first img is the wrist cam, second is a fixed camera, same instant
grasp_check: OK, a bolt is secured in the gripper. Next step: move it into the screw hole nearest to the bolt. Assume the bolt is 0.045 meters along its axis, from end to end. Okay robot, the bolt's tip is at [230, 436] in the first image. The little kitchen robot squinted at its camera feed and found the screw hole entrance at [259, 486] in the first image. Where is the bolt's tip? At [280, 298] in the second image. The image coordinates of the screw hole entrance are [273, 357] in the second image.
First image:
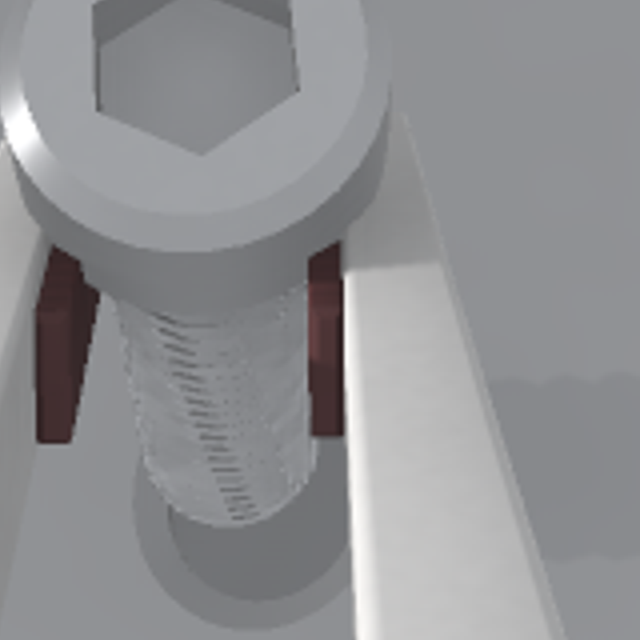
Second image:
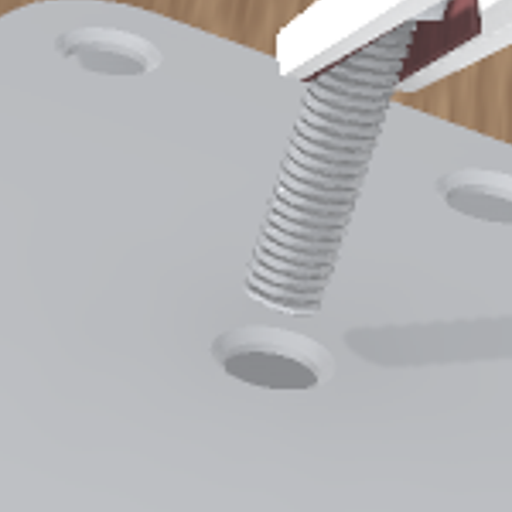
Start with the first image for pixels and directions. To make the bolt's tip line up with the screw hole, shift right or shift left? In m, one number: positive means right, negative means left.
0.0000
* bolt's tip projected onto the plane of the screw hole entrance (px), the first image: [258, 471]
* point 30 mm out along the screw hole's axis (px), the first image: [127, 324]
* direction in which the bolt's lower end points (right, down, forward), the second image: [-0.26, 0.86, 0.43]
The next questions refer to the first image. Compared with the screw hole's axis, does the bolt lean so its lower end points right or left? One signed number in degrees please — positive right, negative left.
-10
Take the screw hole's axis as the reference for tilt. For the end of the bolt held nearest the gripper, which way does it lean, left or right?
right
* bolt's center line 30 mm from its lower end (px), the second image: [359, 60]
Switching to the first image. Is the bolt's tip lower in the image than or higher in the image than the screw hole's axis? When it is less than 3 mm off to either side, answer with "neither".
neither
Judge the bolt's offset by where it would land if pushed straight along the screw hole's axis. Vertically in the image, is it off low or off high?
High
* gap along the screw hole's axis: 0.0075 m
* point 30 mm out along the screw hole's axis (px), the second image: [316, 128]
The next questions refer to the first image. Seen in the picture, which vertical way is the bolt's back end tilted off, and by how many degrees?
Up, 3°
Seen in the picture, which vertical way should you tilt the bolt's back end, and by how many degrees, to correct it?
Down, 3°
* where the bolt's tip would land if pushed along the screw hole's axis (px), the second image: [270, 354]
